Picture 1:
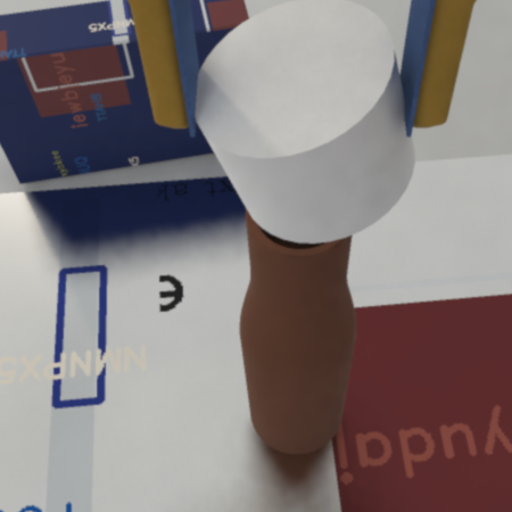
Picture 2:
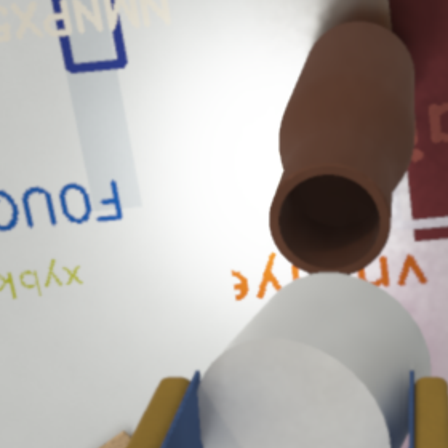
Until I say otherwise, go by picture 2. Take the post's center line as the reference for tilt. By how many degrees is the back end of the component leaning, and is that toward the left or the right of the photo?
16.1°, toward the left.
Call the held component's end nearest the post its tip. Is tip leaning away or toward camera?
toward
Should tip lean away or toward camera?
away
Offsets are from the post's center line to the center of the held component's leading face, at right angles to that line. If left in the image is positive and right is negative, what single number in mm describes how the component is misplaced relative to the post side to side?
-5.3 mm
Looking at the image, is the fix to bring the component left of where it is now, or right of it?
The fix is to bring it left.
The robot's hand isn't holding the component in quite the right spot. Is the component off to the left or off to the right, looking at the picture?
It's off to the right.
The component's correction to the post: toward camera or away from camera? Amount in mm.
Toward camera, 9.9 mm.
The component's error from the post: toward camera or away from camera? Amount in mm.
Away from camera, 9.9 mm.
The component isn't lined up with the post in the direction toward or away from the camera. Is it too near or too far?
Too far
